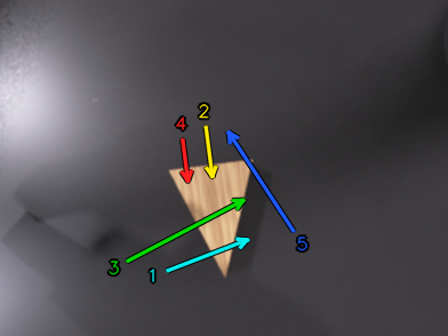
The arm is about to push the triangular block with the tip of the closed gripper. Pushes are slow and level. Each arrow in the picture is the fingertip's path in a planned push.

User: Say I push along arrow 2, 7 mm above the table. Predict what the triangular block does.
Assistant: It slides along with almost no turn.
